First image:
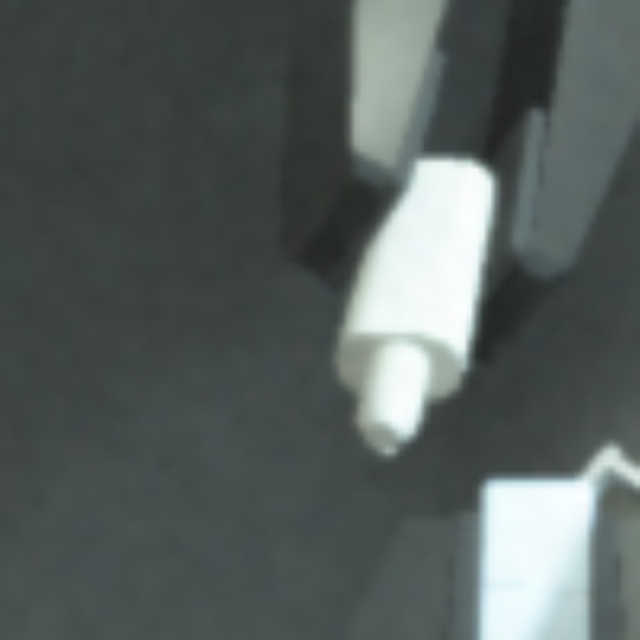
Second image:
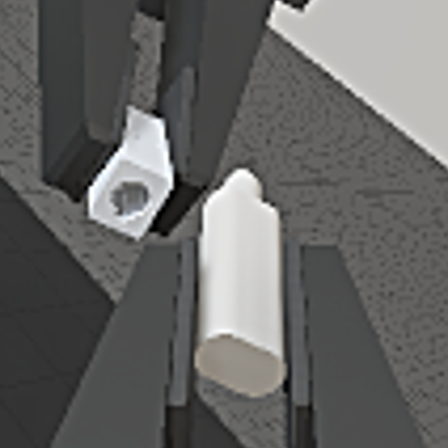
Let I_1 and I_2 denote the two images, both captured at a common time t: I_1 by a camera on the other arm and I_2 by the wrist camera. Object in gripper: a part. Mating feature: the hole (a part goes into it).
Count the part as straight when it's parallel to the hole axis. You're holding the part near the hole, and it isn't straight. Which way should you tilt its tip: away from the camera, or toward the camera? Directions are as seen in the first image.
away

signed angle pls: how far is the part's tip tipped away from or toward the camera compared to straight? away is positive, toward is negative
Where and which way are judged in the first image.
-10°

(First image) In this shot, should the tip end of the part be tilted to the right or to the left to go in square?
It should be tilted to the right.

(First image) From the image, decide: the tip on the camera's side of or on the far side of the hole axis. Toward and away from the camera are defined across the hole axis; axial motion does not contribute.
camera's side

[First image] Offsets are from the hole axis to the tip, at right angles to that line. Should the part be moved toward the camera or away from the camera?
away from the camera
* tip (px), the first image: (383, 436)
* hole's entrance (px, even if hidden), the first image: (536, 520)
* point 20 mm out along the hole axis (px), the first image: (539, 362)
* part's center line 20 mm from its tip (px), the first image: (413, 305)
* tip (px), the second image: (242, 178)
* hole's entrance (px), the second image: (130, 199)
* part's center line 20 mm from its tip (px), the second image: (241, 256)
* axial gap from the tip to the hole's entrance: 0.0008 m
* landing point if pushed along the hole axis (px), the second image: (241, 175)
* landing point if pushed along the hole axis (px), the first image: (382, 442)

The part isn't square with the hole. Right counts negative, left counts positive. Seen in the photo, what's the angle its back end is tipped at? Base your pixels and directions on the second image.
10°

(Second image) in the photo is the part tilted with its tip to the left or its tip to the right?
right
